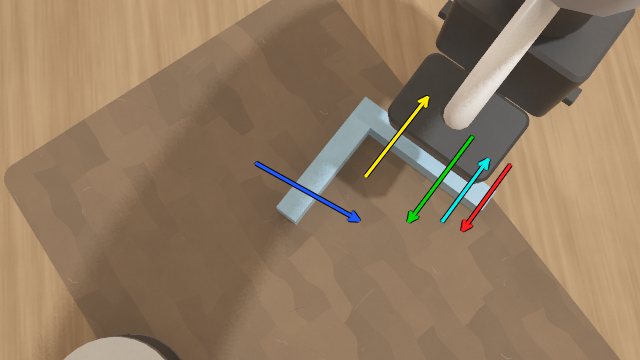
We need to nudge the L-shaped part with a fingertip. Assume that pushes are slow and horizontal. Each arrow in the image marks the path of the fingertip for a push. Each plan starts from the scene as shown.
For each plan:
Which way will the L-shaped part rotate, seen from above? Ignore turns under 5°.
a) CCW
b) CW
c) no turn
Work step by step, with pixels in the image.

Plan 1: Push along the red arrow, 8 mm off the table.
Center of mass: (379, 161)
Path: (509, 165) to (463, 229)
Looking along the push, its line passes 75 mm left of the center of mass.
Pushing on the left turns it clockwise.
Answer: b

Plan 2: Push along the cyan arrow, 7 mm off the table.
Center of mass: (379, 161)
Path: (442, 221) to (487, 159)
Looking along the push, its line passes 61 mm right of the center of mass.
Pushing on the right turns it counterclockwise.
Answer: a

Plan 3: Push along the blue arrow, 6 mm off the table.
Center of mass: (379, 161)
Path: (256, 163) to (358, 219)
Looking along the push, its line passes 44 mm right of the center of mass.
Pushing on the right turns it counterclockwise.
Answer: a
